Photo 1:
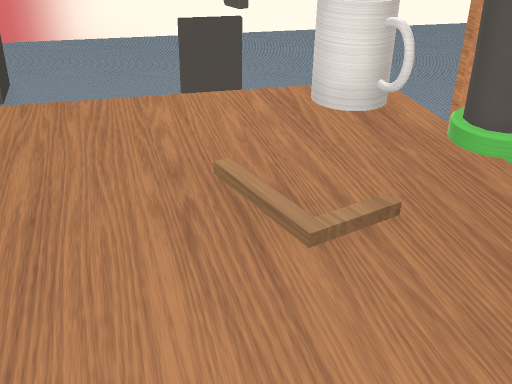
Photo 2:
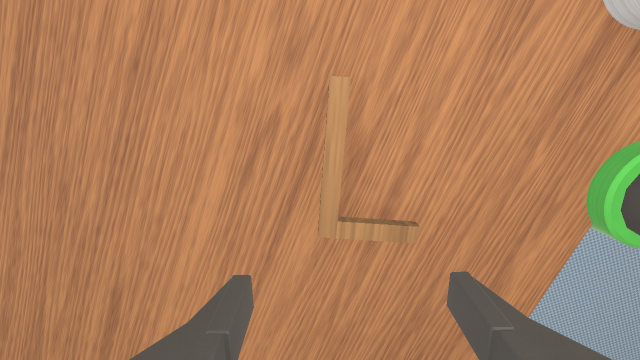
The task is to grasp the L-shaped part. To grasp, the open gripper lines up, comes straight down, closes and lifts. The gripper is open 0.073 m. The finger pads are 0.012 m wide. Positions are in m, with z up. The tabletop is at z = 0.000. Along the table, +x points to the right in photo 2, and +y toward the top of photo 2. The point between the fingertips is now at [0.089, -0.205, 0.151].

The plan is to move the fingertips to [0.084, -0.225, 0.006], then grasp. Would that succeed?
Yes
